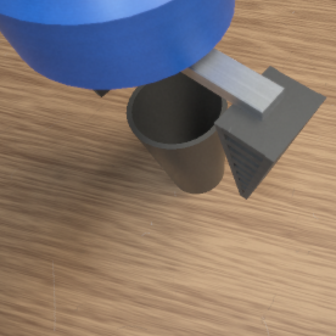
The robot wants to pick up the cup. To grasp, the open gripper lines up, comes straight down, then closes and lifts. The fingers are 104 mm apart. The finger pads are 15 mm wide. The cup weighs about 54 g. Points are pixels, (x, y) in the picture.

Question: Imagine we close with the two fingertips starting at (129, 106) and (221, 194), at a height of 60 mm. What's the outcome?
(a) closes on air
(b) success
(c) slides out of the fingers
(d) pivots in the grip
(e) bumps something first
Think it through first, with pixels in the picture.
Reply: Way in: clear.
The fingers overlap it by 33 mm from their tips.
Width at the pads: 64 mm
Once gripped, the pads press on it about 10° from head-on.
Weight: about 54 g
Center of mass: (189, 143), 16 mm horizontally from the middle of where it's gripped
The pads can hold that.
Answer: b
